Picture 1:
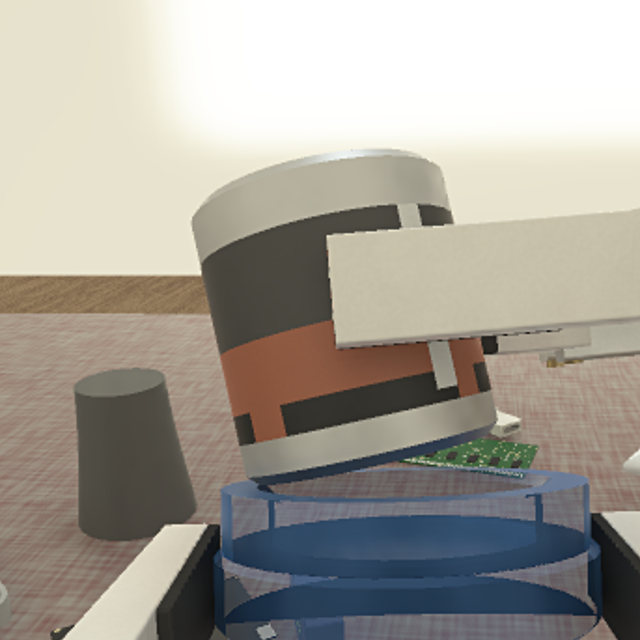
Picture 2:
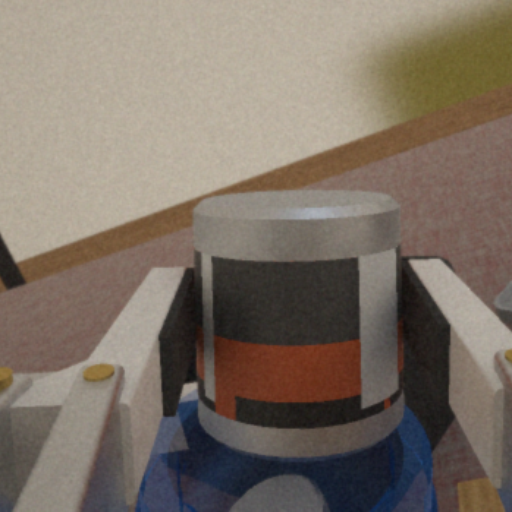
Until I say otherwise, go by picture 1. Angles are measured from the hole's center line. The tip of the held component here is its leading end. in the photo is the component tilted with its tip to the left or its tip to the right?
right
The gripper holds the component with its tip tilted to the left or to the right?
The tip is tilted to the right.
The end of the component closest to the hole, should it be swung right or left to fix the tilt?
It should be swung left.
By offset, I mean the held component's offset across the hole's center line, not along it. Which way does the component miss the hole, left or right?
left
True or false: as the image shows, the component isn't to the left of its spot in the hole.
False
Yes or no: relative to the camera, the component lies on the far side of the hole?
Yes
